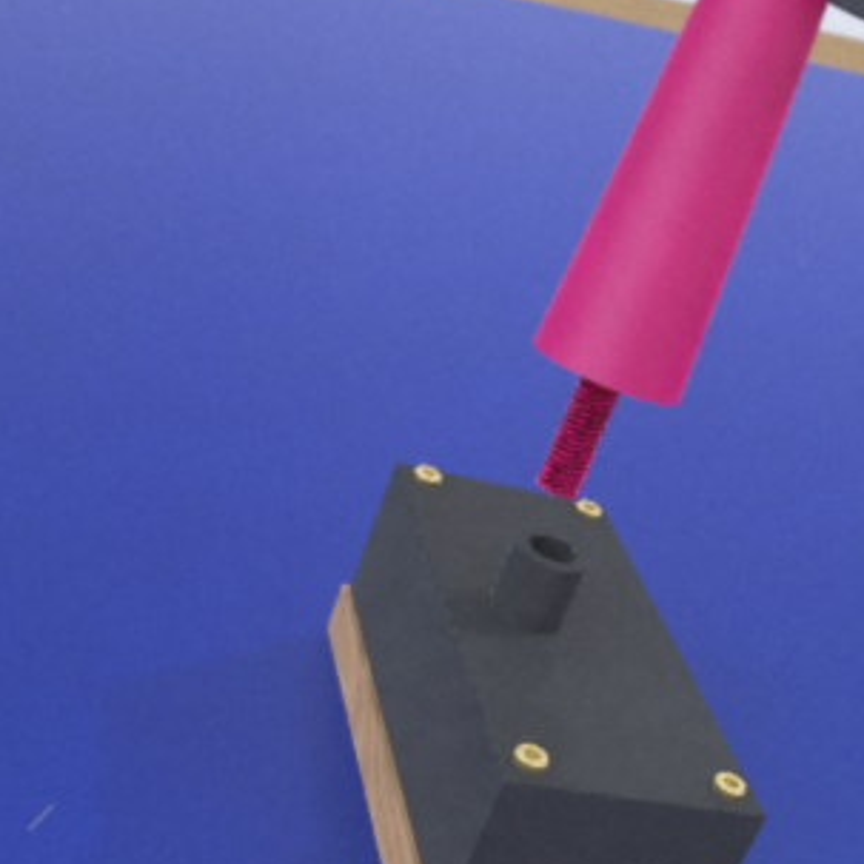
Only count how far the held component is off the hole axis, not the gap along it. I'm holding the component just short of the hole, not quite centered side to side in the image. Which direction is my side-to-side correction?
Rightward.

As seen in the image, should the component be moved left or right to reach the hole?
Right

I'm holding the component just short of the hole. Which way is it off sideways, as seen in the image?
Left.

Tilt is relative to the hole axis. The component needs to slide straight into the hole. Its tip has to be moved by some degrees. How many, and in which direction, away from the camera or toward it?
9 degrees, away from the camera.

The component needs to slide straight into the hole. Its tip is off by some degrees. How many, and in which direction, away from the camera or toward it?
9 degrees, toward the camera.

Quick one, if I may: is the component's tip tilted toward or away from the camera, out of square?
Toward
